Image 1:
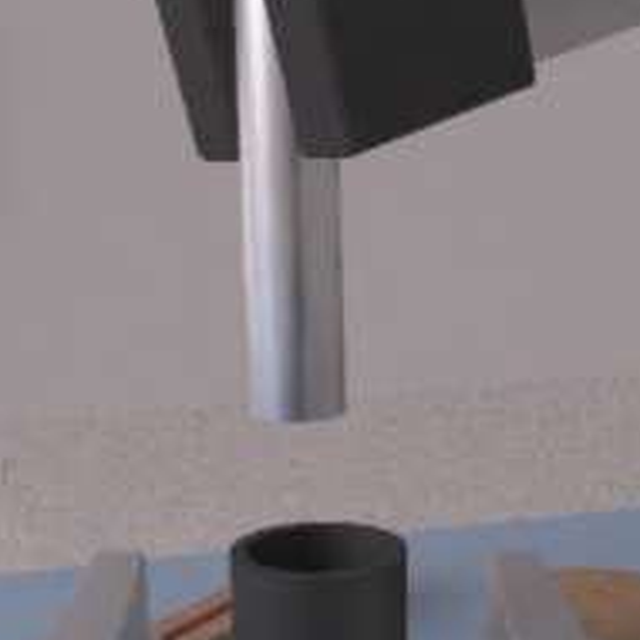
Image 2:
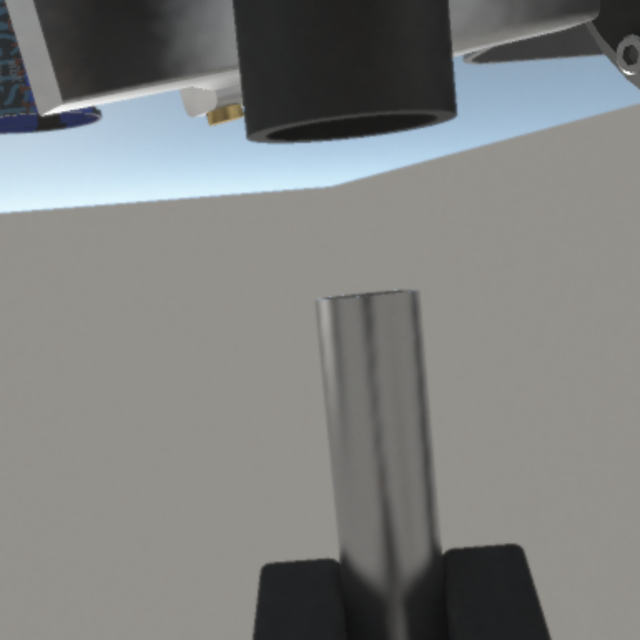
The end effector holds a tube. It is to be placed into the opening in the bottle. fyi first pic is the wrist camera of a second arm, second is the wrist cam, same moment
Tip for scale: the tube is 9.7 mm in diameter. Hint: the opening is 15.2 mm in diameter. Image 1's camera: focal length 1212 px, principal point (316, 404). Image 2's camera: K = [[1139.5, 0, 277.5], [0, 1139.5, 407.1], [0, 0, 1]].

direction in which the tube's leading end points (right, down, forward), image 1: [0.03, 0.98, 0.20]
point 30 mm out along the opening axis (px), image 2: (381, 462)
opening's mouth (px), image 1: (317, 547)
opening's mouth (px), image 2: (351, 128)
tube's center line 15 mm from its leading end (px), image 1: (293, 262)
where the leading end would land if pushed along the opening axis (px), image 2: (352, 130)
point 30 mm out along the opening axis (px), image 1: (309, 258)
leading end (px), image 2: (366, 294)
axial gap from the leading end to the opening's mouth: 14.7 mm
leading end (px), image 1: (298, 412)
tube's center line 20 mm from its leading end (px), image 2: (386, 508)

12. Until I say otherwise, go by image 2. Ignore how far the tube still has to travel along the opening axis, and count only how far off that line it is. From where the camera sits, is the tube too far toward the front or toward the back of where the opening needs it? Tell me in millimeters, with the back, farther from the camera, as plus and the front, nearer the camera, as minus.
+2.0 mm

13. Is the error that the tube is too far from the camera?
Yes
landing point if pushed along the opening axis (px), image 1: (302, 552)
